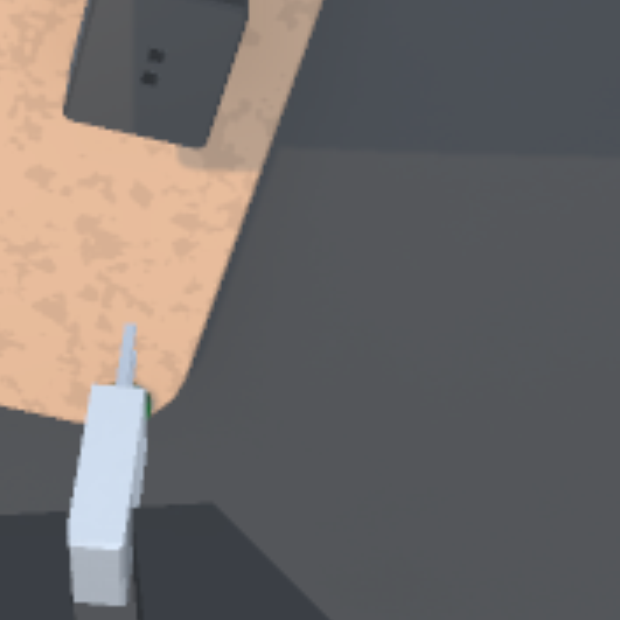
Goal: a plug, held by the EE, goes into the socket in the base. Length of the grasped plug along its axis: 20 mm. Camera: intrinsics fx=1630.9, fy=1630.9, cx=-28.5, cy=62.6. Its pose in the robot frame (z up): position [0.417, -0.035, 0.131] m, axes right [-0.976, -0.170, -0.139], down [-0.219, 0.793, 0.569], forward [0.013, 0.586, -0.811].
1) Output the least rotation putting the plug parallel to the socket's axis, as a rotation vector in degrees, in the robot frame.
[2, -2, 0]

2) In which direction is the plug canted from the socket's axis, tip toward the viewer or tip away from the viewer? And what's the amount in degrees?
1° toward

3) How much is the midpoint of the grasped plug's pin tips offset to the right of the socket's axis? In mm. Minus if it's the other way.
0.1

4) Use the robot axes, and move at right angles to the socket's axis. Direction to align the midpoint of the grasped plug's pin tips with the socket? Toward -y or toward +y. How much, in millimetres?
0.0 mm

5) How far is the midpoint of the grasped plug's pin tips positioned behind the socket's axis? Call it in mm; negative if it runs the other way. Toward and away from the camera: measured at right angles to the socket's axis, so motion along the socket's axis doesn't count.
0.0

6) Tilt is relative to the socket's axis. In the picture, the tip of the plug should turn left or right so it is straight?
left

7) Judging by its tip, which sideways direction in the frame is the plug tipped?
Right

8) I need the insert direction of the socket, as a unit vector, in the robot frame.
[0.00, 0.00, -1.00]

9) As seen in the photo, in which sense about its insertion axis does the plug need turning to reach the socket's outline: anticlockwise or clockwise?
clockwise
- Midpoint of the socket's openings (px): [152, 68]
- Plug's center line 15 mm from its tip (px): [106, 508]
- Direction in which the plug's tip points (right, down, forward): [0.18, -0.58, 0.79]
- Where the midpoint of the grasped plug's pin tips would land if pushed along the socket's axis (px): [154, 68]
